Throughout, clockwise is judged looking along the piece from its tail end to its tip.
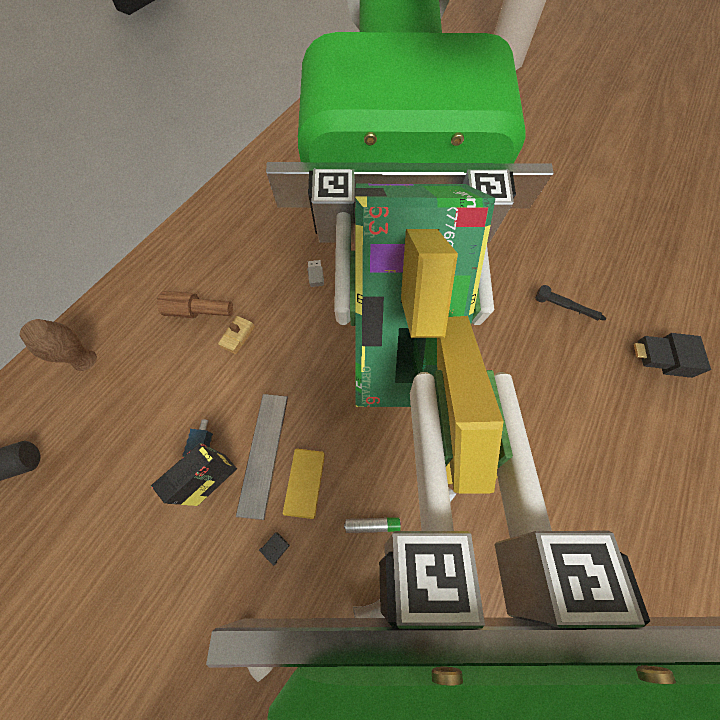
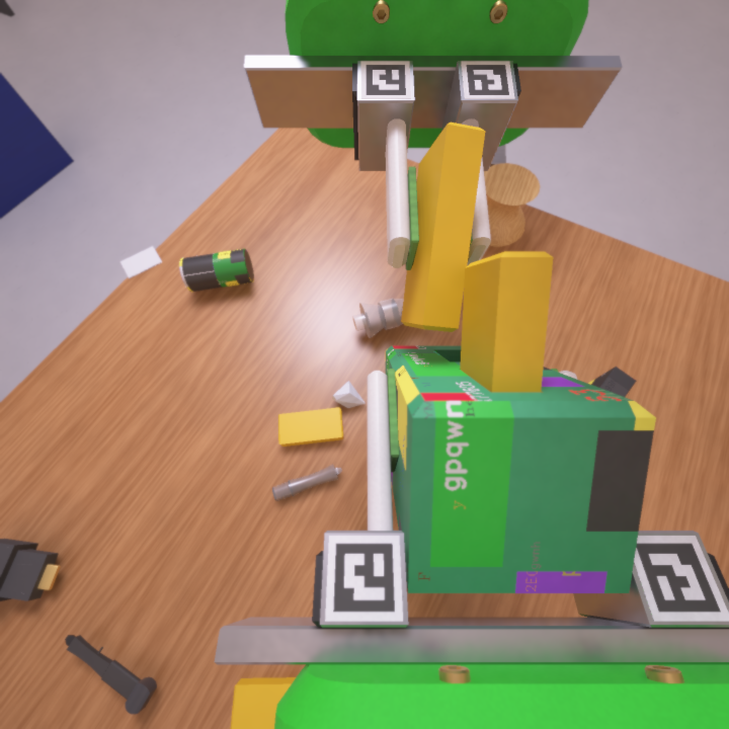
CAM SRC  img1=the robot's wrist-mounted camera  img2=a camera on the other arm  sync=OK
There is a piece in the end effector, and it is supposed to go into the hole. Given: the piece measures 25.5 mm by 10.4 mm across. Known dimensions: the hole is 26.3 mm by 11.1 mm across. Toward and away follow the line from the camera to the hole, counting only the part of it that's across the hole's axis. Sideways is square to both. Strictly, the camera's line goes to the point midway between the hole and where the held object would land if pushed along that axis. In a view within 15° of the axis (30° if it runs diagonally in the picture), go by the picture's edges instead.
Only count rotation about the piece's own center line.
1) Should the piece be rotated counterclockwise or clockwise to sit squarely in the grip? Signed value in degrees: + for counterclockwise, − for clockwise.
-8
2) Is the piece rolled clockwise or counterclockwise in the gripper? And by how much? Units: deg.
8° counterclockwise
